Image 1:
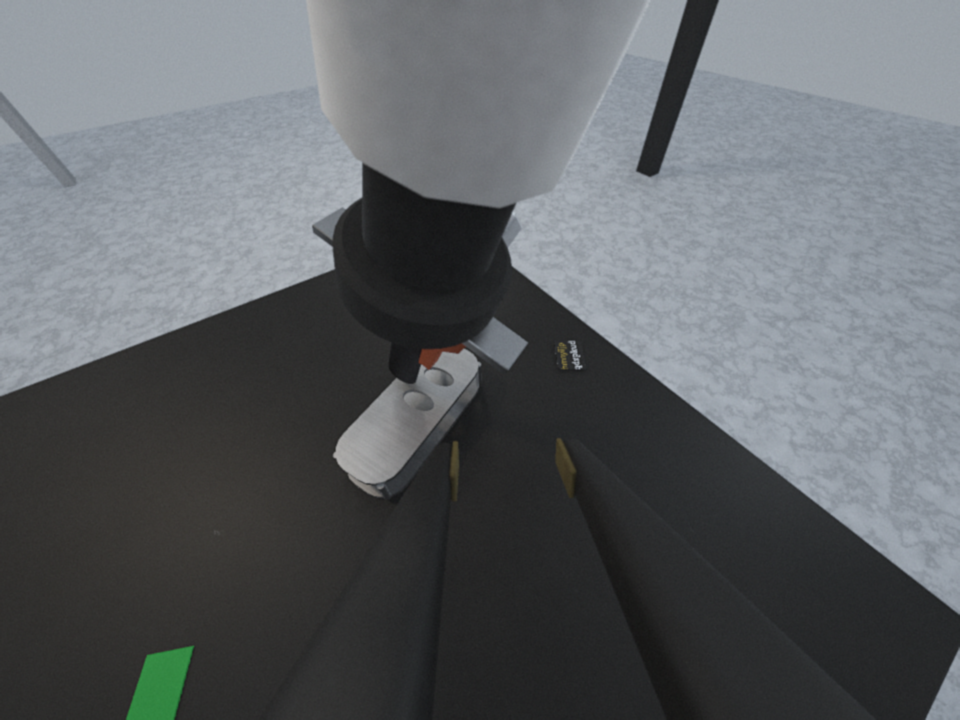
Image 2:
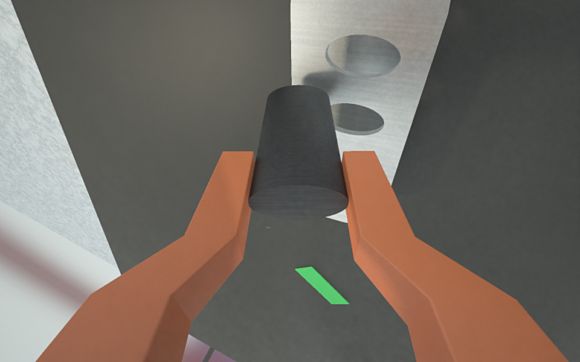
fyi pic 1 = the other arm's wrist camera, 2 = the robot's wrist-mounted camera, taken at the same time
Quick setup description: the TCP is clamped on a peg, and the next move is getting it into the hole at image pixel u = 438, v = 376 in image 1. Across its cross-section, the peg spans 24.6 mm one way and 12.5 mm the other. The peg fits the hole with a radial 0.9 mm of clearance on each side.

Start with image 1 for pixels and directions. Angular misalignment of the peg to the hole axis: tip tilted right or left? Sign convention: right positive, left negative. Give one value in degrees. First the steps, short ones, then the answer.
Tip at (402, 372)
30 mm back along its center line: (406, 353)
If it were straight, that would be at (394, 345)
The difference has a component of 10.2 px right
At about 1.52 px/mm, that's 10.2 / 1.52 = 6.7 mm
Its back end leans asin(6.7 / 30) = 13° that way, so its tip points left
=> -13

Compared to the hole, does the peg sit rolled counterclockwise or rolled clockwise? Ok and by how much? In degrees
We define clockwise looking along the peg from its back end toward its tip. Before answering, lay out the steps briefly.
Across its tip, its midline runs from (389, 362) to (415, 382)
Matched to the hole, that would run from (389, 362) to (415, 382)
So it's rolled about 0°
=> 0°

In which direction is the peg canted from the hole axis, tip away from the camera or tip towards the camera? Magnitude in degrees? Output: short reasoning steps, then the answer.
Tip at (402, 372)
30 mm back along its center line: (406, 353)
If it were straight, that would be at (394, 345)
The difference has a component of 8.6 px towards the camera
At about 1.09 px/mm, that's 8.6 / 1.09 = 7.9 mm
Its back end leans asin(7.9 / 30) = 15° that way, so its tip points away from the camera
=> 15° away
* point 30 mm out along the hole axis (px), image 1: (434, 350)
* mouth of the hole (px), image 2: (361, 57)
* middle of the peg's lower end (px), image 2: (298, 100)
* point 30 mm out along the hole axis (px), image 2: (341, 91)
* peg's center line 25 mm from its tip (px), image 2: (298, 135)
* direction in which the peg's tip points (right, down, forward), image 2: [0.02, -0.68, 0.73]
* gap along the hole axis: 8.4 mm
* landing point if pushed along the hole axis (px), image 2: (305, 91)
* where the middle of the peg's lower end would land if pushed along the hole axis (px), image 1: (404, 379)

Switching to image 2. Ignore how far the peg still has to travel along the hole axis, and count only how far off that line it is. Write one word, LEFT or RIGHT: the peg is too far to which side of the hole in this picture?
LEFT

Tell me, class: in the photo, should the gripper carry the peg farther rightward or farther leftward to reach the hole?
It should carry it farther rightward.
